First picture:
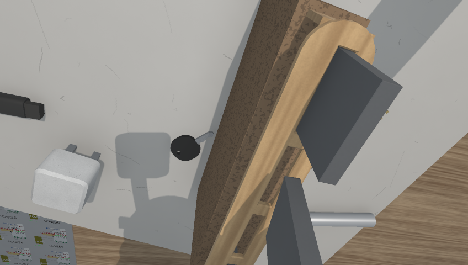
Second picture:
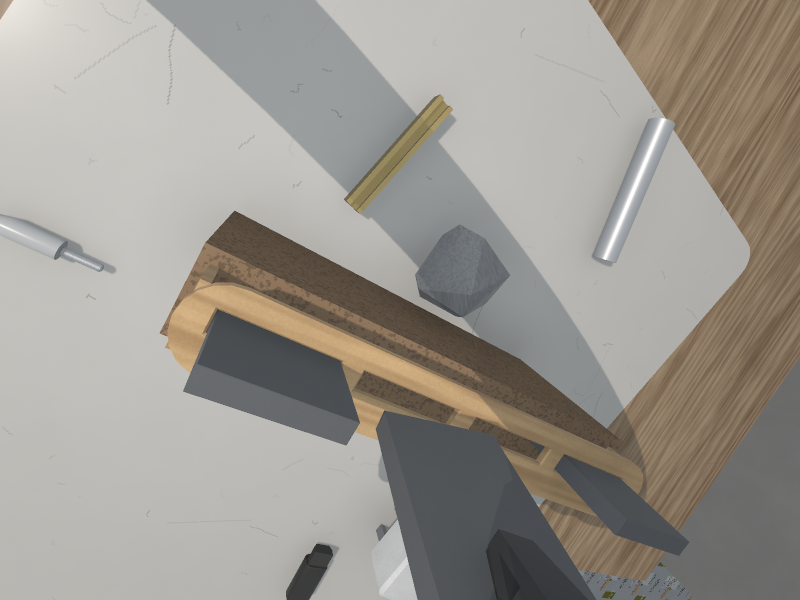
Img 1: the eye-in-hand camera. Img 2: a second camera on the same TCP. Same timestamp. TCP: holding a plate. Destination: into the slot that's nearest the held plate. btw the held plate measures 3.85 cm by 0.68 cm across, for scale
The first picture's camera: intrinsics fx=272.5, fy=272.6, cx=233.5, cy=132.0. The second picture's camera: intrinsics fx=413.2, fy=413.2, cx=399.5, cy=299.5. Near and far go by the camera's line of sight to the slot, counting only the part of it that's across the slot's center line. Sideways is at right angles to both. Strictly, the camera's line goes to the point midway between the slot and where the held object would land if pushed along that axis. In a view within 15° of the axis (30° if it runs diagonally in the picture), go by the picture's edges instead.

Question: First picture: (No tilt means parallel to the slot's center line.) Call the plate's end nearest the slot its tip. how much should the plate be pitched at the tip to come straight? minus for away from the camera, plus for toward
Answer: +3.5°
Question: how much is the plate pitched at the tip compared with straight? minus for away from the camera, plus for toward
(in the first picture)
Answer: -3.5°
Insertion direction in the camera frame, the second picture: [-0.27, -0.30, 0.91]
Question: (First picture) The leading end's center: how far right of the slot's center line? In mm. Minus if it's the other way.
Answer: -2.3
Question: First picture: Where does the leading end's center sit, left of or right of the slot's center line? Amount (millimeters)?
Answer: Left, 2.3 mm
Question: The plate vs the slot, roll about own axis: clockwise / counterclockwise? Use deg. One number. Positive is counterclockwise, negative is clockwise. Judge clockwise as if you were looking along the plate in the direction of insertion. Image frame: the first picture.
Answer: 9.1
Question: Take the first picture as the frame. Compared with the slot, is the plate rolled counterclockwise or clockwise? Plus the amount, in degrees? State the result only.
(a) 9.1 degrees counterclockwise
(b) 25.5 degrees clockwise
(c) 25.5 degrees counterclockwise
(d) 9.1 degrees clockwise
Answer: a
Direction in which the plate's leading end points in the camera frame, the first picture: [0.04, -0.50, 0.87]
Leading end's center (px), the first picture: (281, 208)
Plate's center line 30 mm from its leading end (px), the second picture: (473, 513)
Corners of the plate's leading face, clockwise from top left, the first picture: (284, 175), (300, 177), (279, 237), (265, 235)
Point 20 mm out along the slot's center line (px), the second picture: (429, 438)
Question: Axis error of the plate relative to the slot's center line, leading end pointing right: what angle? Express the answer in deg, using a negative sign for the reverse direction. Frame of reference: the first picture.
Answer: 3.9
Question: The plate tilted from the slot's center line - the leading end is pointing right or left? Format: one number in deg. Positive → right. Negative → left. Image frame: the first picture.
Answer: 3.9
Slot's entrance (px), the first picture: (279, 179)
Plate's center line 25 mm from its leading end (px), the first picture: (288, 257)
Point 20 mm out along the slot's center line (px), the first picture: (287, 210)
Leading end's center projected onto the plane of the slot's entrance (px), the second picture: (421, 405)
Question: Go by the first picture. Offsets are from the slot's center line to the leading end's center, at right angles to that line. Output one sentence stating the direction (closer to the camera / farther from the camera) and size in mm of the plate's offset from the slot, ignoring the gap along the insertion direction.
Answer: The plate is 4.3 mm farther from the camera.
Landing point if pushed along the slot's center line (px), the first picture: (276, 186)
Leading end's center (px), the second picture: (436, 431)
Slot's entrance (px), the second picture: (409, 402)
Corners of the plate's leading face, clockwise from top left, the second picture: (384, 409), (493, 434), (483, 451), (375, 428)
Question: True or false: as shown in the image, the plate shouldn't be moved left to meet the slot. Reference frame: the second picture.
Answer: False
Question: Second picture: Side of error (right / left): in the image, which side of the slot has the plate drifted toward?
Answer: Right
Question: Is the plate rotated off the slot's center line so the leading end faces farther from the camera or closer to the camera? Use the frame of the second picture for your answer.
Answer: Closer
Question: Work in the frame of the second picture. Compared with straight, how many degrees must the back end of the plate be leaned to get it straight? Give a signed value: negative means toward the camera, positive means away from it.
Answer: -2.1°
